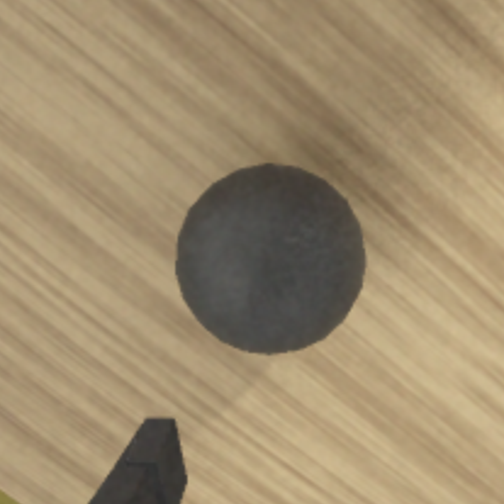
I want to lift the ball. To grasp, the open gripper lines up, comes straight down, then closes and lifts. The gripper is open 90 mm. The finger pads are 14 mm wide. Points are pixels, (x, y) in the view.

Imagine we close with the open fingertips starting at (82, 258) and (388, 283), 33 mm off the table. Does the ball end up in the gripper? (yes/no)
yes
